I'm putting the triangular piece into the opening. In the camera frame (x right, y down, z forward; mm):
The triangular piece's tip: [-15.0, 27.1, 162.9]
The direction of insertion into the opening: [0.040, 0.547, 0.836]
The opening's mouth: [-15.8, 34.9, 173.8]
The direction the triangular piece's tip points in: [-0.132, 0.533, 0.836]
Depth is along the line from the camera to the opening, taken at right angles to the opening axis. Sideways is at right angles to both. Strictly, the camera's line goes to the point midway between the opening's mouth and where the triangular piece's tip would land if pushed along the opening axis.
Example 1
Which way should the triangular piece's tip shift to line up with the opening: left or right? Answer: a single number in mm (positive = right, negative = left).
-1.4
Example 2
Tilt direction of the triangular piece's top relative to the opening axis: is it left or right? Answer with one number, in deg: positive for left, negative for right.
-9
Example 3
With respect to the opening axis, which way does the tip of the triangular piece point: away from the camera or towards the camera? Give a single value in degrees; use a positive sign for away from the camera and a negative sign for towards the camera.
+4
